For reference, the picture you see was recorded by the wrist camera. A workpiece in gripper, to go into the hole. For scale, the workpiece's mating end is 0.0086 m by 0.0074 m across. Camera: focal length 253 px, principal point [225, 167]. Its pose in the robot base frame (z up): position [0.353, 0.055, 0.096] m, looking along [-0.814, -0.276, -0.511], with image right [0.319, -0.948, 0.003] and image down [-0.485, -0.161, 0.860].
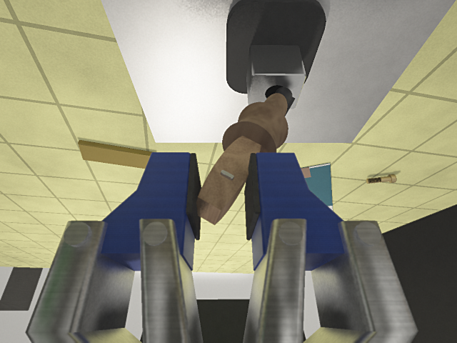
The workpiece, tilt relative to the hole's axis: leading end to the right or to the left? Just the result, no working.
right
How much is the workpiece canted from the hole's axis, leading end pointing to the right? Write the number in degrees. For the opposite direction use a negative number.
21
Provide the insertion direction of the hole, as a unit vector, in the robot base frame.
[0.00, 0.00, -1.00]
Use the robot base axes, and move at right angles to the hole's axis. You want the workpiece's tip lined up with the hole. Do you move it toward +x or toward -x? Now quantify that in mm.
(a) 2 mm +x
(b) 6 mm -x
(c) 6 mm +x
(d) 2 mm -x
d
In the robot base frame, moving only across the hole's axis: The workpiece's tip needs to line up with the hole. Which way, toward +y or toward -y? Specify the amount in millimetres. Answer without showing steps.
+y, 3 mm
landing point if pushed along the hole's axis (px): [283, 91]
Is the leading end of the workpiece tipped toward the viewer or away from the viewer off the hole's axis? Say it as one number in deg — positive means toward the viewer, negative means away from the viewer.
-22
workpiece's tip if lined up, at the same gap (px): [275, 96]
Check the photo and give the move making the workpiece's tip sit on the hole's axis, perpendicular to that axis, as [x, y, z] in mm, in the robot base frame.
[-1.8, 2.9, 0.0]
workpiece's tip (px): [283, 95]
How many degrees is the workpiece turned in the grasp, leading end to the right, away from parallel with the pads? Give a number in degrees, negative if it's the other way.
26
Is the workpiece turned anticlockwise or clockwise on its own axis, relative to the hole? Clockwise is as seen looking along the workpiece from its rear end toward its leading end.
clockwise
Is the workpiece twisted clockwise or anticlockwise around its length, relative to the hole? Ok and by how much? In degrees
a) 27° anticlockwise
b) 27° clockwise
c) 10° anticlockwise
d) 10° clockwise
d
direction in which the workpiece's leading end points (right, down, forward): [0.44, -0.62, 0.65]
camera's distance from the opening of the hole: 11.5 cm
